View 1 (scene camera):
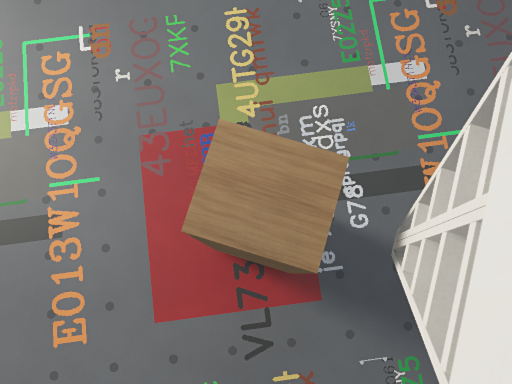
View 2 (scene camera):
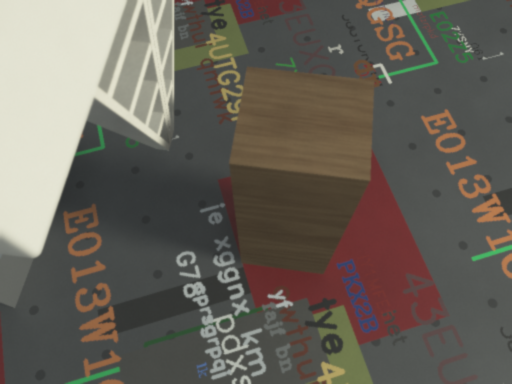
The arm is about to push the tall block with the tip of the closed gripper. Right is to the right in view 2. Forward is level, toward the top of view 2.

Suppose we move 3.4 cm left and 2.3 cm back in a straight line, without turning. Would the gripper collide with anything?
No
